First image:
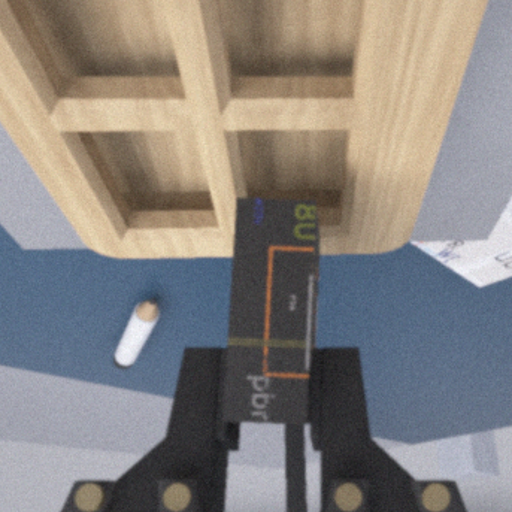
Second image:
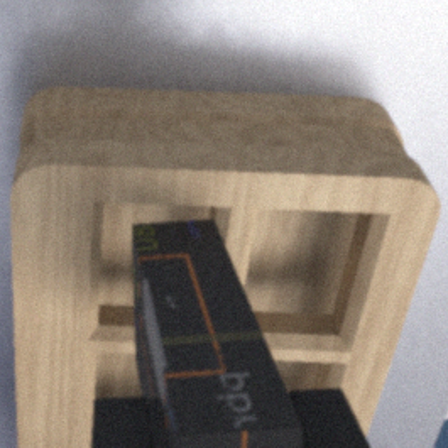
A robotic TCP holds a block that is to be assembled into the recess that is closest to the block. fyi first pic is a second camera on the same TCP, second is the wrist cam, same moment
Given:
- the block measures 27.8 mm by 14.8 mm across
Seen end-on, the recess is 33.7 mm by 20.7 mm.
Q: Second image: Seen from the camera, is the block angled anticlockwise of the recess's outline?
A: Yes
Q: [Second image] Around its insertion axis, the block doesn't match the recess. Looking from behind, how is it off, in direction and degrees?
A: Counter-clockwise by 3°
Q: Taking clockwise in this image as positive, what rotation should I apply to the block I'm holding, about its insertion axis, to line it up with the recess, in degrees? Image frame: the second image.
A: +3°
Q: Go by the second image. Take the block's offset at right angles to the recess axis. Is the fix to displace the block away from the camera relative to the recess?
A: Yes
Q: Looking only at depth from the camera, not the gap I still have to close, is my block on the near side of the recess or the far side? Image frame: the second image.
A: It's on the near side.
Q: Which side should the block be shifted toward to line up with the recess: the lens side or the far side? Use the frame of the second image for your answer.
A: the far side
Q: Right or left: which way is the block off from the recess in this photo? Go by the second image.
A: It's off to the right.
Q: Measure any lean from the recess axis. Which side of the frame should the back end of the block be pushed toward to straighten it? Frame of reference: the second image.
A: Left
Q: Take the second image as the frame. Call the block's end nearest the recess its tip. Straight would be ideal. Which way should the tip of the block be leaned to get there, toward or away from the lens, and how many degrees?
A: Toward the lens, 13°
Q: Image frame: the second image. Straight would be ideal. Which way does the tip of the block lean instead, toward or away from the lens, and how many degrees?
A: Away from the lens, 13°
